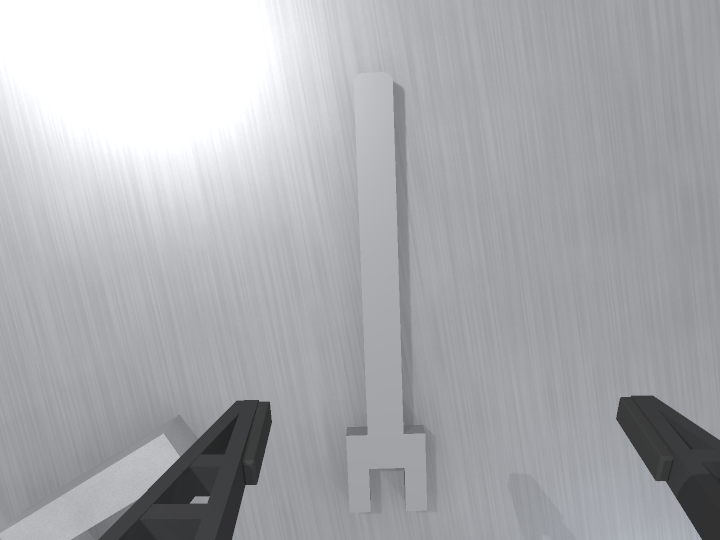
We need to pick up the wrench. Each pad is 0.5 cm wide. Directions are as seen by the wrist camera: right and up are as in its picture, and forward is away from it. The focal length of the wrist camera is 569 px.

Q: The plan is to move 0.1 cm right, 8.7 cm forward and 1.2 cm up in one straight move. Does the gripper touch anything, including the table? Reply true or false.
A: false

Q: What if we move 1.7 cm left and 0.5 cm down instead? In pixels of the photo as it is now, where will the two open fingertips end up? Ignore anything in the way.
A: (185, 435) and (530, 431)

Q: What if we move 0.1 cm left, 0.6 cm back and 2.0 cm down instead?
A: (261, 524) and (625, 521)
